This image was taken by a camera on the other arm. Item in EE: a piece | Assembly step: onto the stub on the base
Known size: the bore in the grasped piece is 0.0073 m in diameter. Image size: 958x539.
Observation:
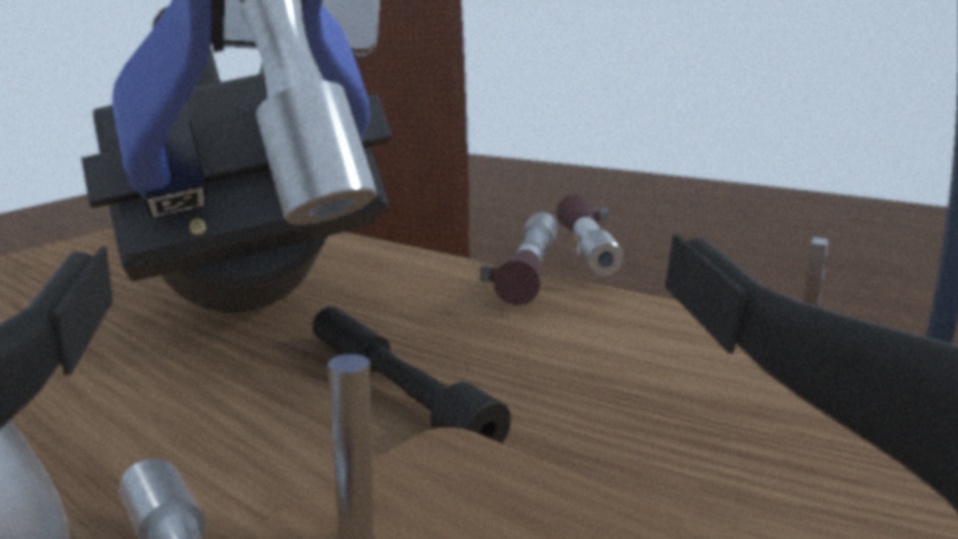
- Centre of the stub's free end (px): (348, 363)
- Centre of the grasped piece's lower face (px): (331, 208)
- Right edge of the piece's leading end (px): (377, 195)
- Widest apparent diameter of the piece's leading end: 95 px
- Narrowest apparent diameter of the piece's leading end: 24 px

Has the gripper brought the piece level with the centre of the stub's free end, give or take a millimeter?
No
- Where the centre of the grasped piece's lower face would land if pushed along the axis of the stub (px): (340, 373)
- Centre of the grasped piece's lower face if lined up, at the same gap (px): (340, 201)

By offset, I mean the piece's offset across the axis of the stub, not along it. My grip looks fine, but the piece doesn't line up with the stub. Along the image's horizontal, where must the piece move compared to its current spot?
To the right of it.

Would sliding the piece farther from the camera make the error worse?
No

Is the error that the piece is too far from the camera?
No

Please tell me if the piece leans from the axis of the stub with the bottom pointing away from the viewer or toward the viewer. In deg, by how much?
Toward, 29°

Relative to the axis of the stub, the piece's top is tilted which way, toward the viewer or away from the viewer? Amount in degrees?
Away, 29°

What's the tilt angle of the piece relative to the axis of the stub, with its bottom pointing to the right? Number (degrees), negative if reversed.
13

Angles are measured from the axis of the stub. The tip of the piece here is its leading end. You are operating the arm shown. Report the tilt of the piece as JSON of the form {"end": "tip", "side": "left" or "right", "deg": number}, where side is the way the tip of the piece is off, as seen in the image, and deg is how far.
{"end": "tip", "side": "right", "deg": 13}
